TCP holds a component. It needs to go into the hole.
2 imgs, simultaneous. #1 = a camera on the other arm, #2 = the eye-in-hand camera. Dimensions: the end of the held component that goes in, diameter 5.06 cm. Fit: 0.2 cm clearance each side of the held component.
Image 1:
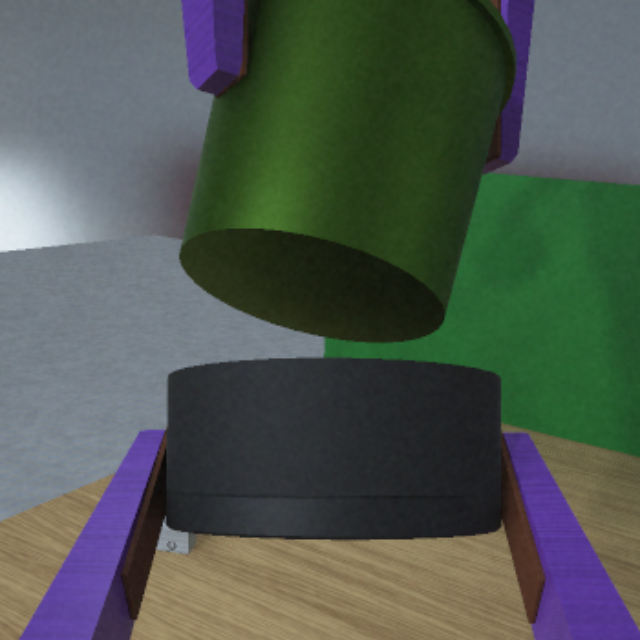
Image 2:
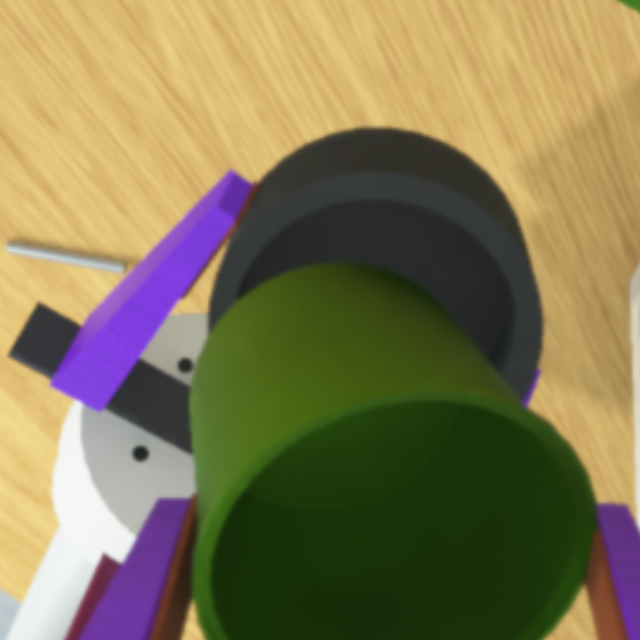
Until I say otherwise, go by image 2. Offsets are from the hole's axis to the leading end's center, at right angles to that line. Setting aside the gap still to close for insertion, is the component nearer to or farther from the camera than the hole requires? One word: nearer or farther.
farther

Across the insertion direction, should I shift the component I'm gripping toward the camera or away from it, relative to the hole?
I should shift it toward the camera.
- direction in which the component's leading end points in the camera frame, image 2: [-0.23, -0.59, 0.78]
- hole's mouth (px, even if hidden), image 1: (334, 381)
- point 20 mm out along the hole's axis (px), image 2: (372, 393)
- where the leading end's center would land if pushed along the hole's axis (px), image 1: (310, 377)
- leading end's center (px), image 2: (332, 396)
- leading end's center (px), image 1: (311, 293)
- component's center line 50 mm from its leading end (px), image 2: (401, 571)
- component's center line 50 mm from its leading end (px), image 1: (367, 60)
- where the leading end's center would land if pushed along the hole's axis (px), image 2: (336, 356)

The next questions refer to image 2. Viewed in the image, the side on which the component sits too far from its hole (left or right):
Left

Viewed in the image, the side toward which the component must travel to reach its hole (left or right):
Right
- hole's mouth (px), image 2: (375, 341)
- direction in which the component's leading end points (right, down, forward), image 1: [-0.22, 0.96, -0.17]
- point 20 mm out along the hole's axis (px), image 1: (334, 280)
